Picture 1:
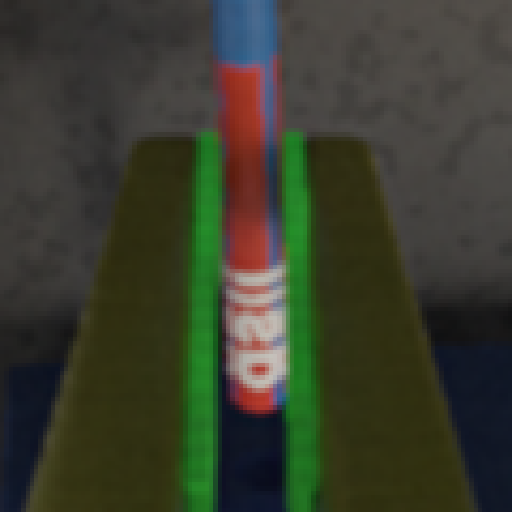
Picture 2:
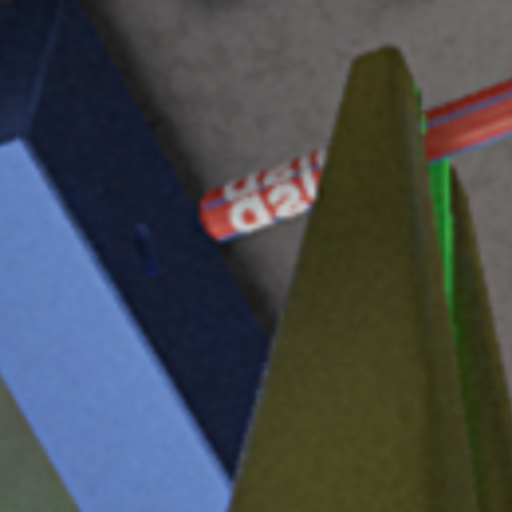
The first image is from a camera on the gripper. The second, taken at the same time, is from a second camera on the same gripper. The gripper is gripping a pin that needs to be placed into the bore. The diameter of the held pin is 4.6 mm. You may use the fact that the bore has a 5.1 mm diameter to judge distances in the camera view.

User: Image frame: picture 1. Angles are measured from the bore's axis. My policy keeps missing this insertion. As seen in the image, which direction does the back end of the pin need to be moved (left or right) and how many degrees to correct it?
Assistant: Right, 1.9 degrees
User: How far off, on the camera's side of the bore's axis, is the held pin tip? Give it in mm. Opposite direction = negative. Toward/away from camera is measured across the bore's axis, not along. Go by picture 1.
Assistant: -1
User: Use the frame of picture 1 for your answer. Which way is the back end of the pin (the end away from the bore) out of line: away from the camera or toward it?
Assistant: Toward it
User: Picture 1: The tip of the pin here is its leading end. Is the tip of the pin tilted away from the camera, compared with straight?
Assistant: Yes
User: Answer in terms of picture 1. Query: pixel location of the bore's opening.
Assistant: [265, 470]
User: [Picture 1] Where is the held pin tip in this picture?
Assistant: [259, 397]
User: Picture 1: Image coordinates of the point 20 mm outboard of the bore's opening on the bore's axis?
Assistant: [266, 256]
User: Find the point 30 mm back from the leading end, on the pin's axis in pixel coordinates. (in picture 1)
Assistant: [246, 68]
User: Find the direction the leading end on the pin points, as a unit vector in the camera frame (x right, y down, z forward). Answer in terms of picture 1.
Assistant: [0.03, 0.92, 0.38]
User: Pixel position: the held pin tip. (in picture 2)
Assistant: [208, 218]
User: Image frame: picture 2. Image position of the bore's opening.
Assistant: [146, 248]
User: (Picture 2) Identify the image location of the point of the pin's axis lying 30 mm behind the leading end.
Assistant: [507, 107]
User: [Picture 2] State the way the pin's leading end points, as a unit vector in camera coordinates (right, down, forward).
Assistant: [-0.91, 0.37, 0.17]
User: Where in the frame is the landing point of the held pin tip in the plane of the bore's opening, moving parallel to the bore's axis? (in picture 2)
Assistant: [144, 240]
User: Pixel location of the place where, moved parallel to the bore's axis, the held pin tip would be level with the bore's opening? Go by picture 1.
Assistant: [259, 464]
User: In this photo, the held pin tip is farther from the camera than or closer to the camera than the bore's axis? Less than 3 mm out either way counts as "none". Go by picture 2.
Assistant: none
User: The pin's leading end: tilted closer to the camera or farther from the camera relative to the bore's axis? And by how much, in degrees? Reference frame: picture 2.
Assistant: farther, 2.4°
